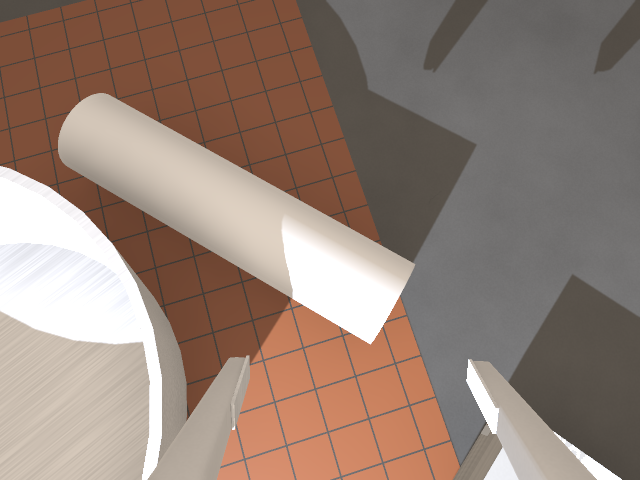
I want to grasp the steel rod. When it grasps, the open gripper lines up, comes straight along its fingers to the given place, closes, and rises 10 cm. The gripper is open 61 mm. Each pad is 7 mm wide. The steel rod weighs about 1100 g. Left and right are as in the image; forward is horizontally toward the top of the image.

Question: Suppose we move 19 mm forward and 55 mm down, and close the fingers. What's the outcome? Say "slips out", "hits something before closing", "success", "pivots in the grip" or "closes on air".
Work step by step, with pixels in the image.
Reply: Open fingertips: [272, 319] and [427, 322]
Their height above the table: 12 mm
Way in: clear.
The fingers overlap it by 17 mm from their tips.
They meet a corner or a slope.
That's too steep for friction to hold.
Answer: slips out
